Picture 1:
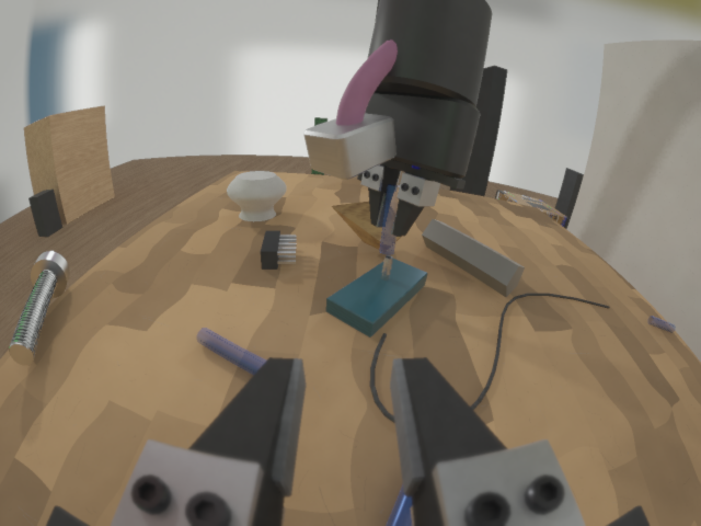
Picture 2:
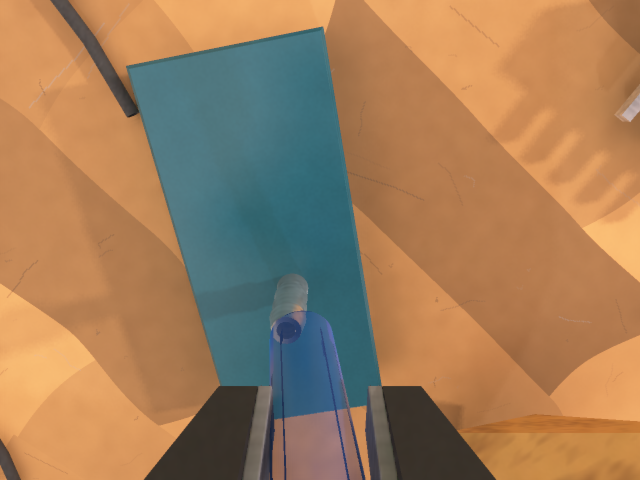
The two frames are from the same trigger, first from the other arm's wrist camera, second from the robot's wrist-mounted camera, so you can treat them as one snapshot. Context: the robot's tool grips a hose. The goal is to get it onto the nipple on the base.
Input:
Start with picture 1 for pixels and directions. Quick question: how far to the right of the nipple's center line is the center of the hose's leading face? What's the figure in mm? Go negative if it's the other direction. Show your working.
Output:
Leading end at [386, 252], nipple at [389, 257]
Gap along the axis ≈ 2.4 mm
Pushed straight on, it lands at [386, 255]
Its miss has a component of 3.2 px left
Scale that way ≈ 1.39 px/mm
Offset = 3.2 / 1.39 = 2.3 mm
So: -2.3
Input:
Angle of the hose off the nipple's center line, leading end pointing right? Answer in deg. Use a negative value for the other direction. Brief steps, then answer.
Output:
Leading end at [386, 252]
30 mm back along its center line: [392, 211]
If it were straight, that would be at [392, 213]
The difference has a component of 1.2 px left
At about 1.47 px/mm, that's 1.2 / 1.47 = 0.8 mm
Its back end leans asin(0.8 / 30) = 2° that way, so its leading end points right
So: 2
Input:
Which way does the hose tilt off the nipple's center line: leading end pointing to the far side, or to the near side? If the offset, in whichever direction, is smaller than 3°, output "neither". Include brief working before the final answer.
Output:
If it were straight, the hose would be seen about 63° from end-on
It's seen about 71° from end-on
Its back end leans 71 - 63 = 8° to the far side, so its leading end points to the near side
So: near side
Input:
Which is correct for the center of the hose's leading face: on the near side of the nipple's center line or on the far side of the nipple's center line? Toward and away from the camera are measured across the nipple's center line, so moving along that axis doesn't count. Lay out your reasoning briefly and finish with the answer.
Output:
Picture 1: leading end at [386, 252], nipple at [389, 257]
Picture 2: leading end at [301, 336], nipple at [286, 330]
Let g be the gap along the axis, d the offset away from picture 1's camera, and s the offset to the right in picture 1
s ≈ -2.3 mm
In picture 1 it looks 2.8 mm out along the axis: 0.89 g + 0.46 d = 2.8
In picture 2 it looks 2.6 mm across the axis (right is positive): 0.72 d - 0.7 s = 2.6
Solving: g = 2.4 mm, d = 1.4 mm
So: far side
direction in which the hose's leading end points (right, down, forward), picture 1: [-0.09, 0.92, 0.37]
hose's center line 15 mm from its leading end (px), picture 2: [308, 403]
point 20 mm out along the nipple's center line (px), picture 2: [274, 409]
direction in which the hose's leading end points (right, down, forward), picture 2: [-0.11, -0.39, 0.91]
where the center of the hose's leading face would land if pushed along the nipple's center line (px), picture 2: [301, 329]
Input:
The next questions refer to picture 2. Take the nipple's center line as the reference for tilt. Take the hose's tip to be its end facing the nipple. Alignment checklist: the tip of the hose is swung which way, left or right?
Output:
left
